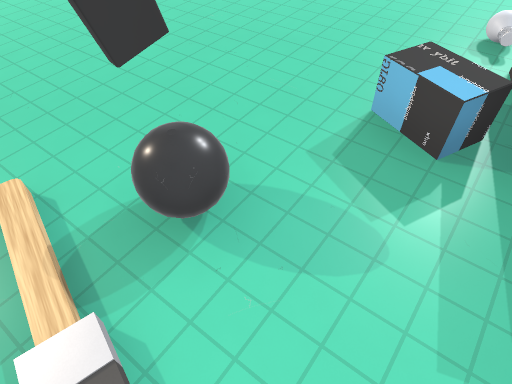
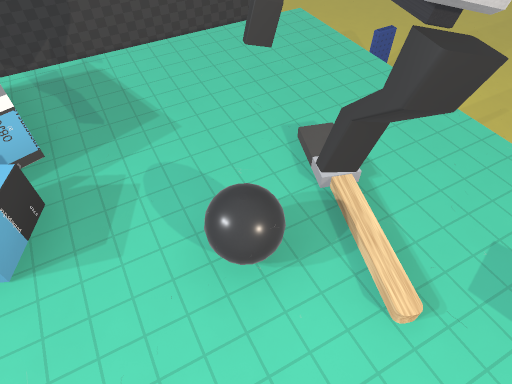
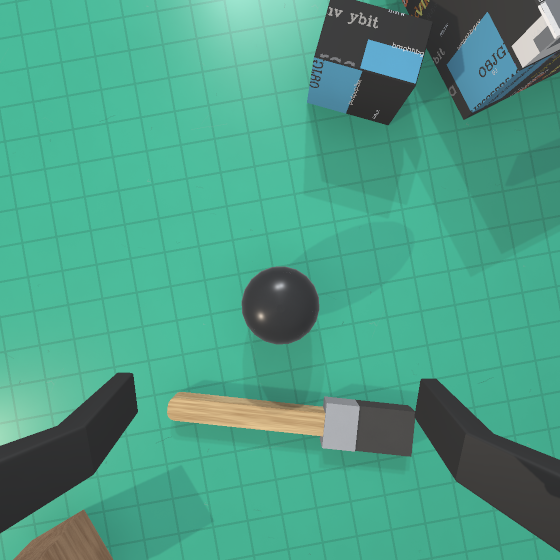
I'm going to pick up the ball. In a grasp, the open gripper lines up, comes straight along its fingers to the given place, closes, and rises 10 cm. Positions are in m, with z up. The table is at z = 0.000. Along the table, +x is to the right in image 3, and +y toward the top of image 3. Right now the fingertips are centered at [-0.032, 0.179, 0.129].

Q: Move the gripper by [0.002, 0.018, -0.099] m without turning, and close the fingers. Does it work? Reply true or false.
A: true

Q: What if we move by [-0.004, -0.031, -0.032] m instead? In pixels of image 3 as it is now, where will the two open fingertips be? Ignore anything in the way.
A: [160, 431] and [375, 435]

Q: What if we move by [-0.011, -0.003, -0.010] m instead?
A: [121, 389] and [377, 394]

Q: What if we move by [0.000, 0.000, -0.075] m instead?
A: [196, 346] and [358, 349]

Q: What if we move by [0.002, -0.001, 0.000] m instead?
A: [139, 395] and [421, 400]

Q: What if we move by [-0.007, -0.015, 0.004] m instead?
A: [111, 439] and [403, 444]

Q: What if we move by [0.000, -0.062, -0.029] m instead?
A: [167, 500] and [387, 504]

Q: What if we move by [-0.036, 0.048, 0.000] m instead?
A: [39, 263] and [319, 268]

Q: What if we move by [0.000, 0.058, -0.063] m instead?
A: [190, 254] and [364, 257]
